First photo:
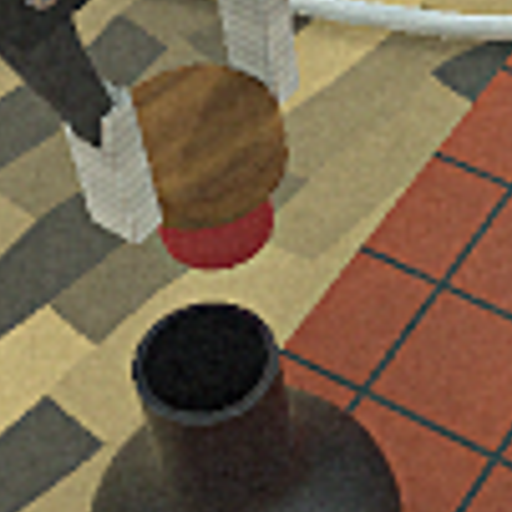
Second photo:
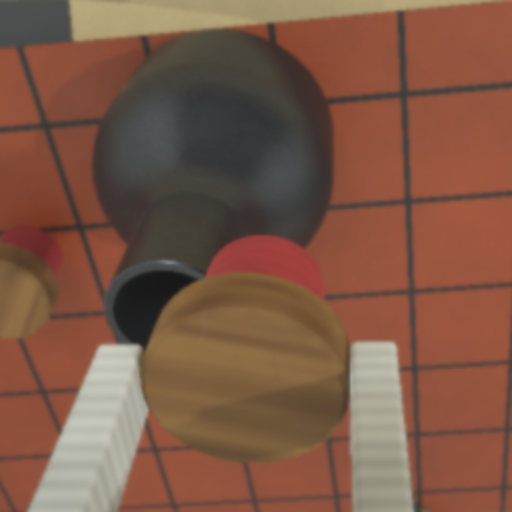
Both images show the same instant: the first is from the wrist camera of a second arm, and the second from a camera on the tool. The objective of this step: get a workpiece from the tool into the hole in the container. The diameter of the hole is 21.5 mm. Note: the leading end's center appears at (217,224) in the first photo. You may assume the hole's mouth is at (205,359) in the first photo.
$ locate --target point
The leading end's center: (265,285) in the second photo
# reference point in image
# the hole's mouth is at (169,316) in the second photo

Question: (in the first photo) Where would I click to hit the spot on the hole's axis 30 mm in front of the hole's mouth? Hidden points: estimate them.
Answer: (178,251)
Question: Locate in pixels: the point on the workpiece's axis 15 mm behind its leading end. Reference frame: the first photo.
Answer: (203,170)
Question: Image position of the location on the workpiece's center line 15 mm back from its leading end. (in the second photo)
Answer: (254,342)
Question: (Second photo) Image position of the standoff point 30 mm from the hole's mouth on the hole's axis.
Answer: (130,437)
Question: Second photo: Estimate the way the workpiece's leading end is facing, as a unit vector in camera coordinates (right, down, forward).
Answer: [0.04, -0.53, 0.85]
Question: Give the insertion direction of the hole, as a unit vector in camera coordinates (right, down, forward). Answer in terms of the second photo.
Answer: [0.01, -0.54, 0.84]
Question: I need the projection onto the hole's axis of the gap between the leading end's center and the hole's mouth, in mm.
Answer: 7.6
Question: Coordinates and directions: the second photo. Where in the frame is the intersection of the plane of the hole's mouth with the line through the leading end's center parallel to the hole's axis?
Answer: (269,260)
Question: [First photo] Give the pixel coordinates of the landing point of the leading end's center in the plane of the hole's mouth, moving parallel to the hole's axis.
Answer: (223,251)
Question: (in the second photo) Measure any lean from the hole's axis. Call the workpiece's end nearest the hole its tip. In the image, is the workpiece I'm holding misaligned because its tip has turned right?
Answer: Yes
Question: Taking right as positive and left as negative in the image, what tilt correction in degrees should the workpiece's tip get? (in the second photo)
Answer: -2°
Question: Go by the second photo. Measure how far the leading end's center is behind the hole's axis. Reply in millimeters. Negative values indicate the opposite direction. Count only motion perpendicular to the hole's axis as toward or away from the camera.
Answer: -17.7
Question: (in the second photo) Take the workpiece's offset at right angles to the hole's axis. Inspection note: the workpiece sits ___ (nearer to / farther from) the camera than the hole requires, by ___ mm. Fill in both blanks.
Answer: Nearer to, 17.7 mm
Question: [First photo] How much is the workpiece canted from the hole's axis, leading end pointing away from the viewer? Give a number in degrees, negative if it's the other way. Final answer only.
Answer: 1
